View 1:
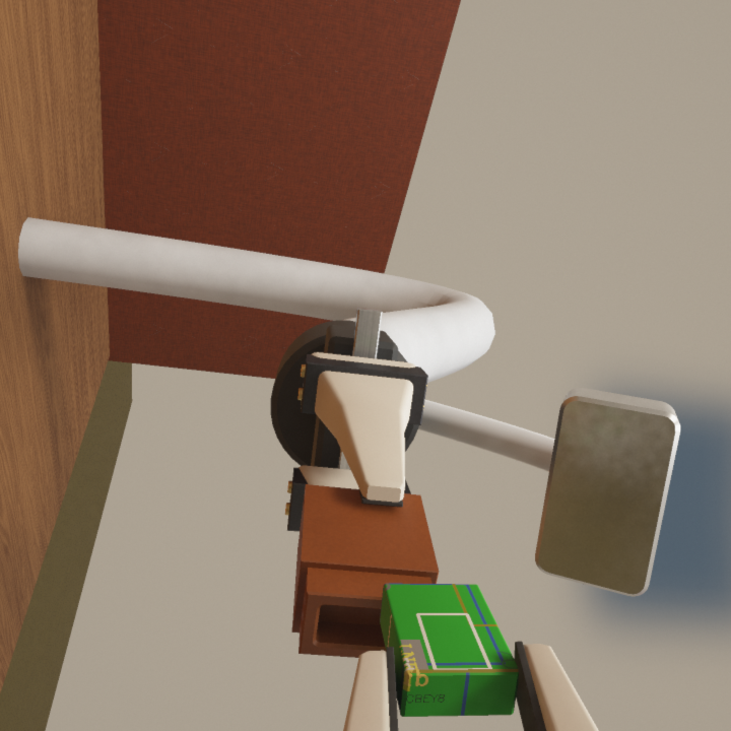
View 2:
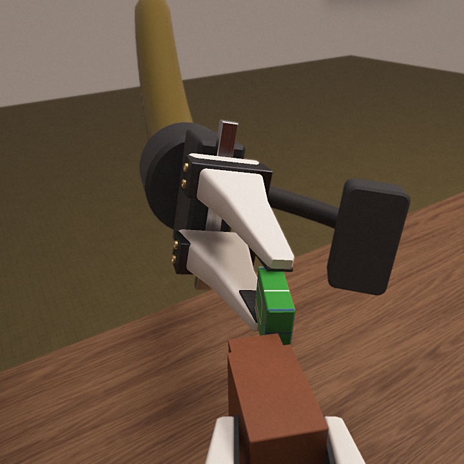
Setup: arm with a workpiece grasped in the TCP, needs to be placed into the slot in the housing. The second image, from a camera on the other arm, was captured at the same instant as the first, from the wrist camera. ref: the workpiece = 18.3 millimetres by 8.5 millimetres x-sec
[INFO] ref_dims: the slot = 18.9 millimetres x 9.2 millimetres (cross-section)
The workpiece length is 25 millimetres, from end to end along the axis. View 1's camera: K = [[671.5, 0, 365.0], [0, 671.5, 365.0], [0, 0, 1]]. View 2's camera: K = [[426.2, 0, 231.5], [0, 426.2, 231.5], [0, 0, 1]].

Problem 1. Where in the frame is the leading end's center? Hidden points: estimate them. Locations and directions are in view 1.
[428, 602]
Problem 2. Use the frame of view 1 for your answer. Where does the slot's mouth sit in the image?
[366, 629]
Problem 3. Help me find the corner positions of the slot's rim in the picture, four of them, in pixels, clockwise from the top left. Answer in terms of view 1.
[320, 606], [418, 614], [410, 651], [315, 644]
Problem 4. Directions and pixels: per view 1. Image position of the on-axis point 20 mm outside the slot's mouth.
[372, 716]
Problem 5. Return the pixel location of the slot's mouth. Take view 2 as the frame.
[252, 367]
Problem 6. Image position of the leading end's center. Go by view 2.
[279, 334]
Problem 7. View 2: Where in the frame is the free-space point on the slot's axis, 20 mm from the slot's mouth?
[239, 328]
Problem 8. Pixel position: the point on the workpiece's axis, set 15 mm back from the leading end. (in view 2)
[272, 304]
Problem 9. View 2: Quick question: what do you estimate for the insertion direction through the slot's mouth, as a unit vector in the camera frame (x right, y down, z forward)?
[0.18, 0.42, -0.89]
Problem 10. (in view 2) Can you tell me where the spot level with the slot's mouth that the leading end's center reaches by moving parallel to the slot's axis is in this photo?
[280, 336]
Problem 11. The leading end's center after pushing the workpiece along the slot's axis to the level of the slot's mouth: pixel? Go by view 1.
[427, 598]
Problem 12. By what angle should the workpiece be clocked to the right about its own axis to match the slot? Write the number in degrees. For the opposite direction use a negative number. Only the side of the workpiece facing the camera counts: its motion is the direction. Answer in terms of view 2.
-3
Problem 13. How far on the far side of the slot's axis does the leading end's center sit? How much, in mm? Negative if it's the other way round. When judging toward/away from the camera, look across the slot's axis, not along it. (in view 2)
-8
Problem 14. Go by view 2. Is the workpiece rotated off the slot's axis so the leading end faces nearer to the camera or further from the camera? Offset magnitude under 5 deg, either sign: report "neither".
neither
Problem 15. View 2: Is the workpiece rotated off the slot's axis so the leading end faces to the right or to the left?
Left
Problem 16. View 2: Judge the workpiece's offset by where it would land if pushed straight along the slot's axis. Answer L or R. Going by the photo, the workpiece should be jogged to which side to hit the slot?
L
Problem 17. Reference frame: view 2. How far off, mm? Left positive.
-11 mm
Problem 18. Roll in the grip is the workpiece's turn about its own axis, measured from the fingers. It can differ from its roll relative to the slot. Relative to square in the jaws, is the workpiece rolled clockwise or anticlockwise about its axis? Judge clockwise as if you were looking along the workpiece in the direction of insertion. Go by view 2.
Clockwise
